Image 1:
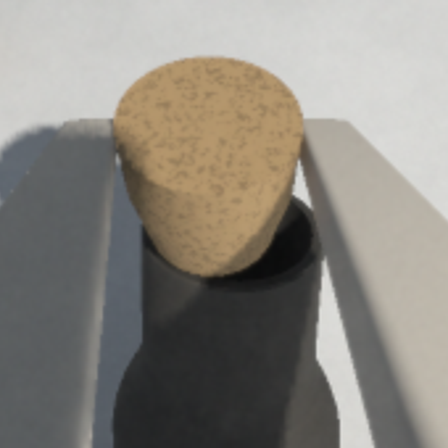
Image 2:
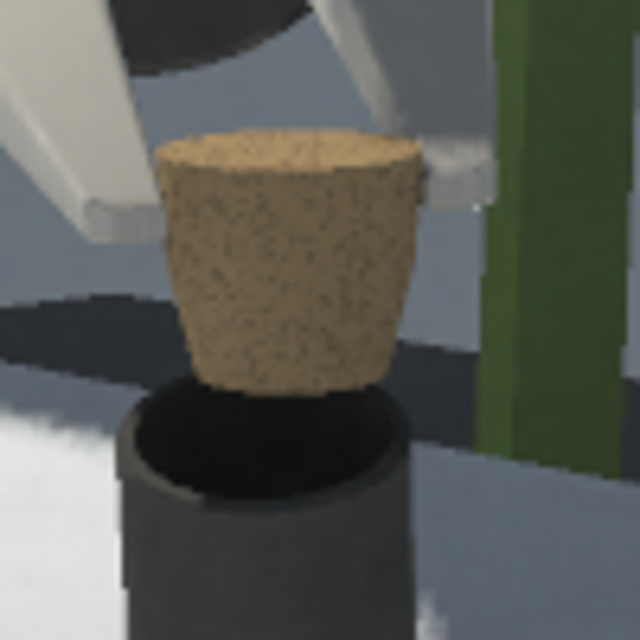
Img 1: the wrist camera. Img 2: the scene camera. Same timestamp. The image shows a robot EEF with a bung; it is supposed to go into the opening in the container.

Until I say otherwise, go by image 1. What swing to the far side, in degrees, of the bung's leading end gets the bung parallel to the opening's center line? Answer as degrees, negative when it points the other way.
-16.2
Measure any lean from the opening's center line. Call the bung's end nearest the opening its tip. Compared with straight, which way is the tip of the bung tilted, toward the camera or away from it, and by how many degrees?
Away from the camera, 16.2°
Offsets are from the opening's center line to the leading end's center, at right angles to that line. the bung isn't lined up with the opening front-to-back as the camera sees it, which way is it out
forward, toward the camera
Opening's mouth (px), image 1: (232,227)
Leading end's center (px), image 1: (211,221)
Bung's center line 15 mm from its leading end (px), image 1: (208,155)
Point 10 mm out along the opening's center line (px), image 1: (234,173)
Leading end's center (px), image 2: (292,372)
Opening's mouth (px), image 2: (263,431)
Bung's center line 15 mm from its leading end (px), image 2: (290,222)
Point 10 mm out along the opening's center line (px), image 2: (260,341)
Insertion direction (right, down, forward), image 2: [0.01, 0.91, 0.41]
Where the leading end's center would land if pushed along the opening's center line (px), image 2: (293,407)
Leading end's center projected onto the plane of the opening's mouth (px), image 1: (210,243)
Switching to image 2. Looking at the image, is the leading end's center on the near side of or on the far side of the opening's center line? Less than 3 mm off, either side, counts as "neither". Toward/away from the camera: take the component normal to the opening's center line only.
Far side
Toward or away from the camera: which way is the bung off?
Away from the camera
